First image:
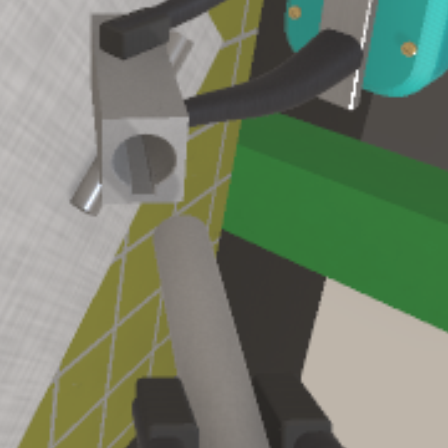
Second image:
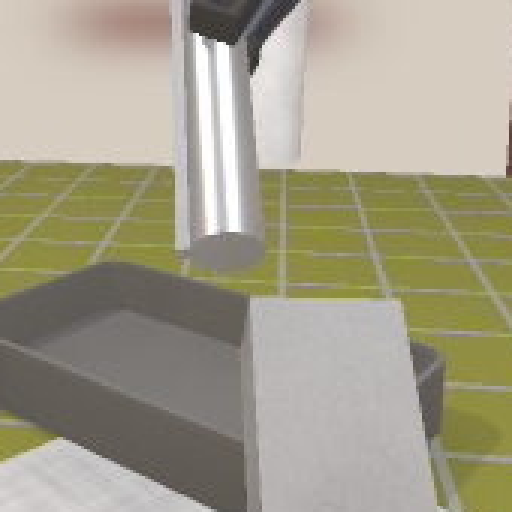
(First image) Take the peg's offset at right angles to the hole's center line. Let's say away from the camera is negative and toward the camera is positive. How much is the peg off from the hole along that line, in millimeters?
-15 mm
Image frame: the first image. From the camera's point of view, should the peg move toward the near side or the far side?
Toward the near side.
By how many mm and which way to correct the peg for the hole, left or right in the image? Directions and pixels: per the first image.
4 mm left
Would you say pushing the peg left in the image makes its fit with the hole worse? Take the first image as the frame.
No
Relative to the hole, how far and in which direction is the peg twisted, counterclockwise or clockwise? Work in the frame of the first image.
It's twisted 4° clockwise.
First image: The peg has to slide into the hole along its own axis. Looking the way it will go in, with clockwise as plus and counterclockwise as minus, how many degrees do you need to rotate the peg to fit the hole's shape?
-4°
